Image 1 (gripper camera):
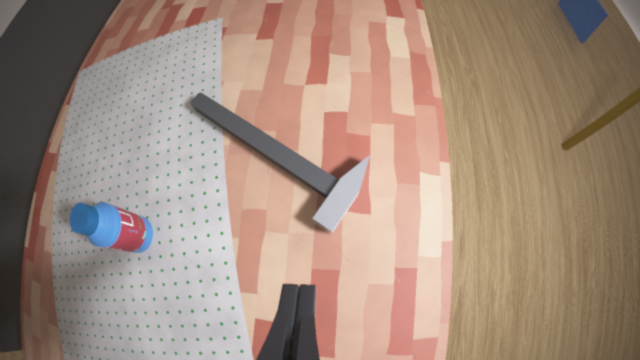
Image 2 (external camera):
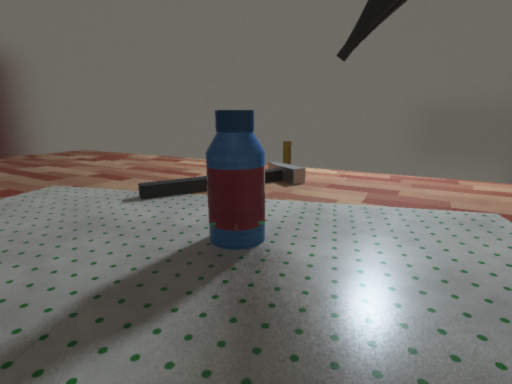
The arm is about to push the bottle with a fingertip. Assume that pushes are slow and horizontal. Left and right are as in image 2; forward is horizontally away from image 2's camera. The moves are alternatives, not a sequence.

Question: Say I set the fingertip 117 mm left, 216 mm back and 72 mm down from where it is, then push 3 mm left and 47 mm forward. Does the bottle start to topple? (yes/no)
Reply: yes

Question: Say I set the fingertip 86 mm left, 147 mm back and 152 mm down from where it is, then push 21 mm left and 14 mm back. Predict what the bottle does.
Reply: It slides along, and stays upright.

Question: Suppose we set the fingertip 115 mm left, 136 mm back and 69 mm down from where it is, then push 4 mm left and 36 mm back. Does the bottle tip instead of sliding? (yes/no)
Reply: yes

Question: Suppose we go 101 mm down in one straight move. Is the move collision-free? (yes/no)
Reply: yes

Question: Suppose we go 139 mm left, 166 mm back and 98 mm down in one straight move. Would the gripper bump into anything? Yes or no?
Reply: Yes

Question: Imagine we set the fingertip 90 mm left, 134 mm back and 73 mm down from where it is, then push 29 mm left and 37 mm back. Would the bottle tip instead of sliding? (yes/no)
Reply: yes

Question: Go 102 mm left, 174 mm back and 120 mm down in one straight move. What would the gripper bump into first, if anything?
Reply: The bottle

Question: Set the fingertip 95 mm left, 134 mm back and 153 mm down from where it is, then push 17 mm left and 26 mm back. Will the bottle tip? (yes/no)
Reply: no

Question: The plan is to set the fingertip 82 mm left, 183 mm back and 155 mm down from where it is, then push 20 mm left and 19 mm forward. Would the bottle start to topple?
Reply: No

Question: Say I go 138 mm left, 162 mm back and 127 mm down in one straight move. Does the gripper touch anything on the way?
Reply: Yes.
